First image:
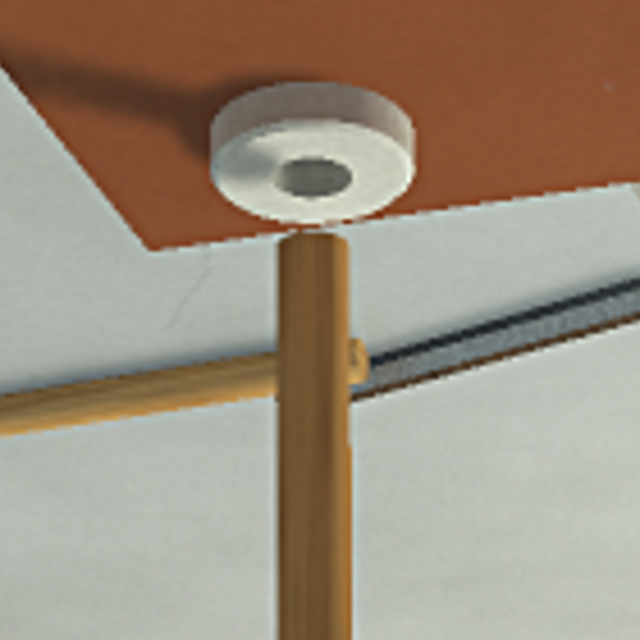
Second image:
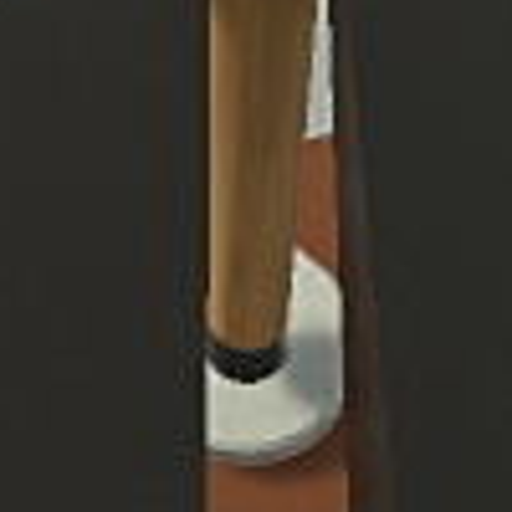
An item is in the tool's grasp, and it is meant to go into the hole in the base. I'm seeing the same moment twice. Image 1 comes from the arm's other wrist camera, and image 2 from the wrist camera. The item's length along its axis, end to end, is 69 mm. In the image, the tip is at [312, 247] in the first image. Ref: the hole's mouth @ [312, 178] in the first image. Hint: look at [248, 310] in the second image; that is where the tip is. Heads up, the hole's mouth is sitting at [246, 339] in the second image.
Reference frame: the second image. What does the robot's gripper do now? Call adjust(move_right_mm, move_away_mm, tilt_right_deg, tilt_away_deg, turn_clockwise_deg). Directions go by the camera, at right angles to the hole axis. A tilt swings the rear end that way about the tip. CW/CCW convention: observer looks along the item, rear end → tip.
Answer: adjust(0.0, -0.1, 0, 0, 0)
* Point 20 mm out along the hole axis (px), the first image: [314, 474]
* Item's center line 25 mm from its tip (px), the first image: [314, 622]
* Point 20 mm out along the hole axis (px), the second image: [252, 214]
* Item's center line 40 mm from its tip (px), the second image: [263, 3]
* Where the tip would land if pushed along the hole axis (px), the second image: [246, 337]
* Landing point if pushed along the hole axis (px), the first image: [312, 179]
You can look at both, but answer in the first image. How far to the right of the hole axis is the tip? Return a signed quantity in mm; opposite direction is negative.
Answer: 0
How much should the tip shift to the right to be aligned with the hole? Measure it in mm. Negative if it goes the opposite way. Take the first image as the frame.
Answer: 0
